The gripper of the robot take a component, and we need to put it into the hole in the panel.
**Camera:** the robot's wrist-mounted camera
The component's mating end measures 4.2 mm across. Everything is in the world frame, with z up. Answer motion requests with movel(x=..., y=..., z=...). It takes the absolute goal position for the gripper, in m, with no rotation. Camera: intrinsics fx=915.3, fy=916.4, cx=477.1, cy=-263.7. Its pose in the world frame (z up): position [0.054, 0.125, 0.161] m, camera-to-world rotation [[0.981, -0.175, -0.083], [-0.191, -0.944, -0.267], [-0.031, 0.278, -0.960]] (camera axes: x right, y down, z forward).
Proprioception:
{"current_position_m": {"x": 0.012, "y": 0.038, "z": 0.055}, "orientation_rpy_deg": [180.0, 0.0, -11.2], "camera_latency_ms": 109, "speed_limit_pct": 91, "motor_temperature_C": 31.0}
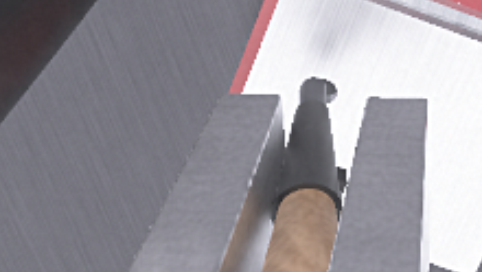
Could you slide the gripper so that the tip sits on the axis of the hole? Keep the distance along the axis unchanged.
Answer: movel(x=0.012, y=0.034, z=0.055)
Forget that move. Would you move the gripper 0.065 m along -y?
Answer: movel(x=0.012, y=-0.027, z=0.055)
